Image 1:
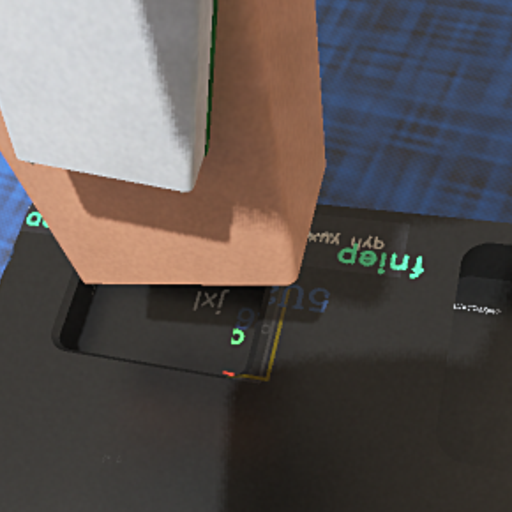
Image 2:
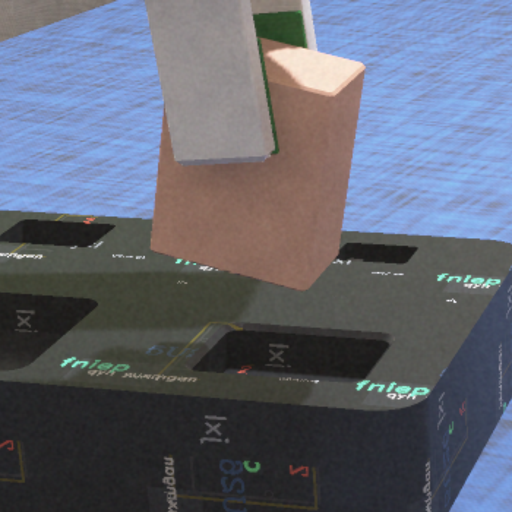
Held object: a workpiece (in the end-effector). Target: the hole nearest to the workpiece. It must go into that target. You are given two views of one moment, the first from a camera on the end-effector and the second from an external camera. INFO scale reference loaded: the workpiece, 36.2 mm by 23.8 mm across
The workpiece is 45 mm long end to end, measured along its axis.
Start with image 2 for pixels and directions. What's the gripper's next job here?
Tilt the workpiece's top 10.1° left and 5.5° farther from the camera, pivoting on its lower end. Shift the workpiece 8.7 mm right and 3.6 mm closer to the camera. Then slide it straight in.
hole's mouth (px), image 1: [162, 301]
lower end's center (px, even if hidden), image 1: [199, 226]
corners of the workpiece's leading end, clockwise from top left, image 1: [124, 180], [322, 165], [292, 284], [85, 283]
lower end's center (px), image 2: [245, 253]
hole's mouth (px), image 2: [291, 351]
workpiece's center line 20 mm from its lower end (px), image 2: [255, 169]
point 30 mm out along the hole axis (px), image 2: [283, 223]
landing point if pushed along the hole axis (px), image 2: [252, 347]
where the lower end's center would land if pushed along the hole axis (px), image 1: [206, 309]
